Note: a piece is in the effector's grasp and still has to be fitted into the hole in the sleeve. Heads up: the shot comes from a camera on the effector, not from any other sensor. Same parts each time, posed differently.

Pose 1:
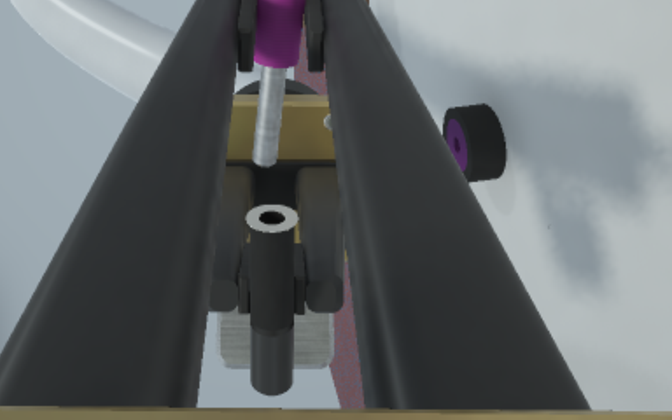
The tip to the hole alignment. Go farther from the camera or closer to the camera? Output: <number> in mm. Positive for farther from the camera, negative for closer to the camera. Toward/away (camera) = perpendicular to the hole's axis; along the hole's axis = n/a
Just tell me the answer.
0.1
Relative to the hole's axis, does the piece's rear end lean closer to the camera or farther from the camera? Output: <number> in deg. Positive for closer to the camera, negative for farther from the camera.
0
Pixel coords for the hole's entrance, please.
(272, 218)
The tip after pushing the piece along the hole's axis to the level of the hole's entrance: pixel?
(264, 218)

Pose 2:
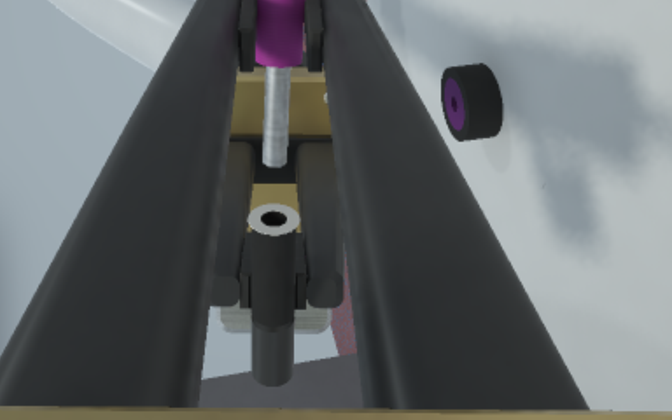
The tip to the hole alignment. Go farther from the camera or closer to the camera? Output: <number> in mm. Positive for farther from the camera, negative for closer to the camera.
-0.1
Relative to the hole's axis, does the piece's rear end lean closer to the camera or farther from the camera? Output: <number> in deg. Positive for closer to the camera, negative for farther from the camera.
-5
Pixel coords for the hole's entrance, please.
(273, 219)
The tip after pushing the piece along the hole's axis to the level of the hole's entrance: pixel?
(273, 218)

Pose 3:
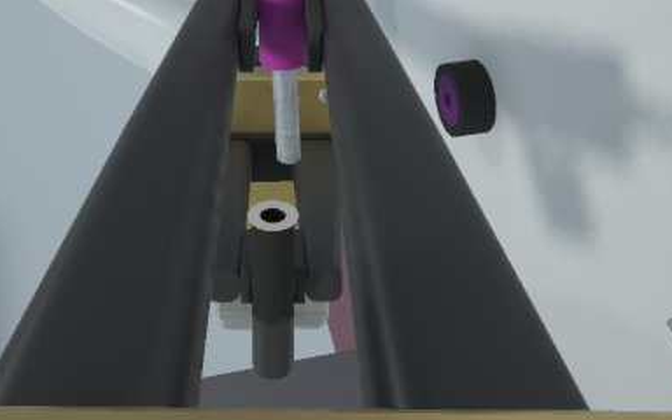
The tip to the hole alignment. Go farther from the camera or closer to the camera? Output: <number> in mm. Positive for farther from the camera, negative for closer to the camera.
0.4
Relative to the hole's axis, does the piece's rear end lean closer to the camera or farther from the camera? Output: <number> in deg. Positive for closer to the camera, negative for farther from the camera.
0
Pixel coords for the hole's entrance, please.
(273, 215)
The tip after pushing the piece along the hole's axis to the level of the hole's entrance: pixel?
(288, 217)
